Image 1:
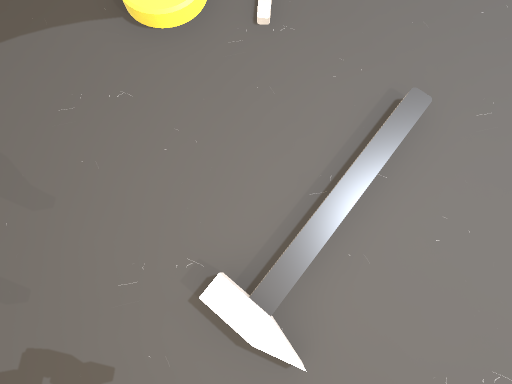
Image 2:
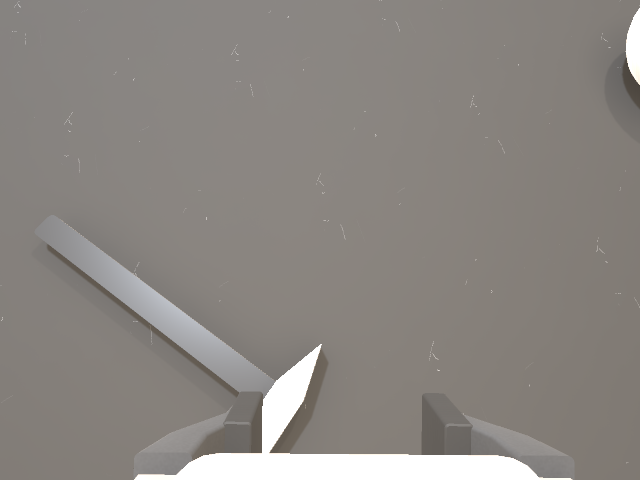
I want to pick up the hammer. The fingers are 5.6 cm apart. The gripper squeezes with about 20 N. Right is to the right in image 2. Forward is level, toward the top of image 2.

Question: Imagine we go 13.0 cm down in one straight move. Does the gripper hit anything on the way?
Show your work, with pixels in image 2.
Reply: Path of the gripper's tip: (342, 427) to (329, 415)
Height above the table: 17.3 cm to 4.3 cm
Nothing is in the way.
Answer: No.
